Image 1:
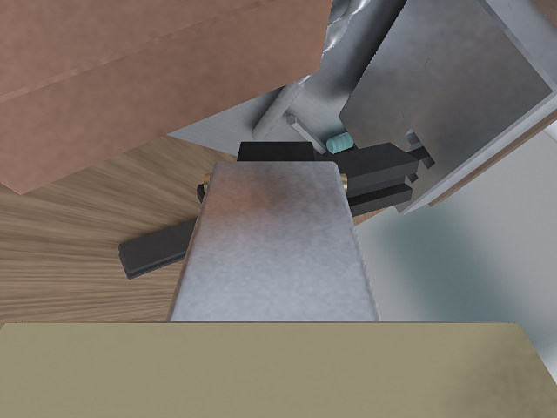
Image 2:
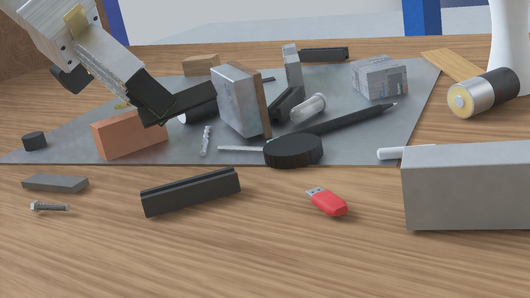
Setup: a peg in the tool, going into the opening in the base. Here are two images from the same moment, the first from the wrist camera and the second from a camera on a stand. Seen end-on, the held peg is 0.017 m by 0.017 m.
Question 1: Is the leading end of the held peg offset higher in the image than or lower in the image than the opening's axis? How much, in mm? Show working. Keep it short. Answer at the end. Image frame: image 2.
Leading end at (214,89), opening at (228,92)
Gap along the axis ≈ 12.6 mm
Pushed straight in, it lands at (225,86)
Its miss has a component of 6.2 px up in the image
Scale that way ≈ 0.99 px/mm
Offset = 6.2 / 0.99 = 6.3 mm
=> Higher, 6.3 mm
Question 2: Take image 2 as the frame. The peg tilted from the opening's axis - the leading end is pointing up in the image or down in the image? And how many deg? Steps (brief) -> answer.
Leading end at (214,89)
50 mm back along its center line: (167,108)
If it were straight, that would be at (166,102)
The difference has a component of 5.8 px down in the image
At about 1.02 px/mm, that's 5.8 / 1.02 = 5.7 mm
Its back end leans asin(5.7 / 50) = 7° that way, so its leading end points up in the image
=> Up, 7 deg
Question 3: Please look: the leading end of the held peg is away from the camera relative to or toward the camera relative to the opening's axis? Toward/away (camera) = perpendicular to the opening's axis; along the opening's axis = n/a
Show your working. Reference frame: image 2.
Image 2: leading end at (214,89), opening at (228,92)
Image 1: leading end at (401,170), opening at (411,156)
Let g be the gap along the axis, d the offset away from image 2's camera, and s the offset downward in image 2
s ≈ -6.3 mm
In image 2 it looks 13.0 mm out along the axis: 0.97 g + 0.24 d = 13.0
In image 1 it looks 5.1 mm out along the axis: 0.74 g - 0.58 d + 0.36 s = 5.1
Solving: g = 12.6 mm, d = 3.3 mm
=> Away
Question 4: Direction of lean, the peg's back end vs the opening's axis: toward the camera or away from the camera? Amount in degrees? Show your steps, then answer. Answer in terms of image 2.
If it were straight, the peg would be seen about 78° from end-on
It's seen about 79° from end-on
Its back end leans 79 - 78 = 1° away from the camera, so its leading end points toward the camera
=> Away, 1 deg
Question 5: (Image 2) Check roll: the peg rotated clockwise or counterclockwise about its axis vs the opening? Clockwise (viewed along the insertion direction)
Counterclockwise
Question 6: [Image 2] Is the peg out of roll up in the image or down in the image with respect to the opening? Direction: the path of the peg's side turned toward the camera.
Up
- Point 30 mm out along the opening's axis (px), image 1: (354,178)
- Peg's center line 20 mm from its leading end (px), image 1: (358,181)
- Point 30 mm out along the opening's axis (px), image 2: (199,100)
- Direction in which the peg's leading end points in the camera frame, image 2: [0.89, -0.39, 0.25]
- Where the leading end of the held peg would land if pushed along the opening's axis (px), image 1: (425,161)
